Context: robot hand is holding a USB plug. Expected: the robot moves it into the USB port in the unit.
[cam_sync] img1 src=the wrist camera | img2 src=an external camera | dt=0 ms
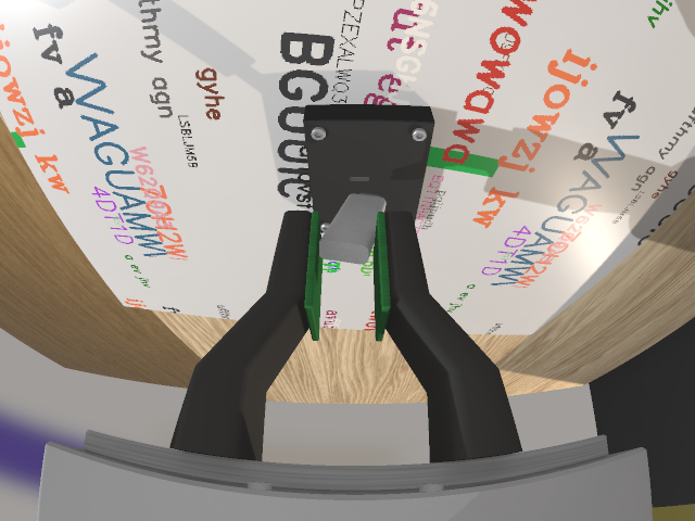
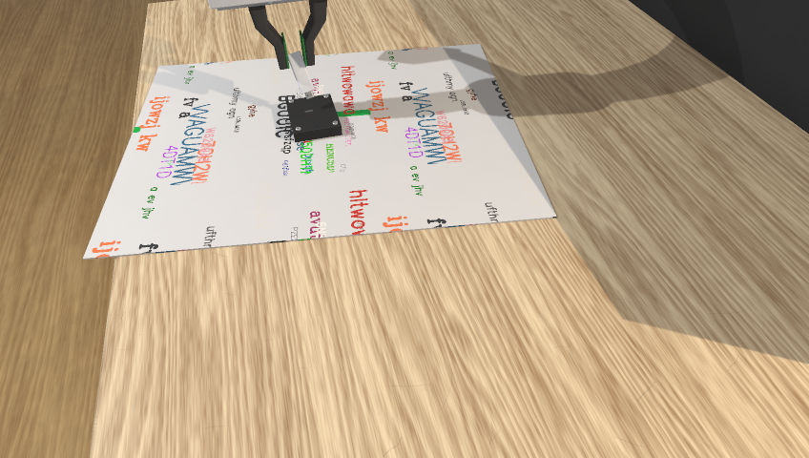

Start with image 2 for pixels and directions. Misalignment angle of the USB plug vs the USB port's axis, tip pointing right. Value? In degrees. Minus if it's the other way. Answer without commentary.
13
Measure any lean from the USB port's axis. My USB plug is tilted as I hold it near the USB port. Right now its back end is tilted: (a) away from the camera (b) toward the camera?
a
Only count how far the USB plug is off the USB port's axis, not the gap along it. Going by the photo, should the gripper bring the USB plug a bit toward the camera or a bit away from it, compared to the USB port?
A bit toward the camera, 3.2 mm.
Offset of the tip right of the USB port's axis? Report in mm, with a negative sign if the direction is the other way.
3.6
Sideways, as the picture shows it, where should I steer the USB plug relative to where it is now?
Further left
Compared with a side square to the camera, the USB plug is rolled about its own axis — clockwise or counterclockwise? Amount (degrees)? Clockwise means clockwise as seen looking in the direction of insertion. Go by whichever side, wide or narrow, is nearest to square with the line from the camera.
Can't tell exactly from this view: probably between 46 deg clockwise and 12 deg counterclockwise. A closer look or another angle would help.
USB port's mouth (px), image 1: (359, 178)
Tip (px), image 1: (369, 196)
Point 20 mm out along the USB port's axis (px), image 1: (359, 214)
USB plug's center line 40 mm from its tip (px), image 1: (349, 238)
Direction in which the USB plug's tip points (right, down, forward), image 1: [0.22, -0.47, 0.86]
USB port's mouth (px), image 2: (308, 111)
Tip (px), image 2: (310, 98)
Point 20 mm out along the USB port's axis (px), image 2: (306, 94)
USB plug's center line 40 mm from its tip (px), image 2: (296, 61)
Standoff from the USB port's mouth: 13.3 mm
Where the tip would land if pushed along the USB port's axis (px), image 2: (312, 109)
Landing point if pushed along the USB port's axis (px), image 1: (368, 173)
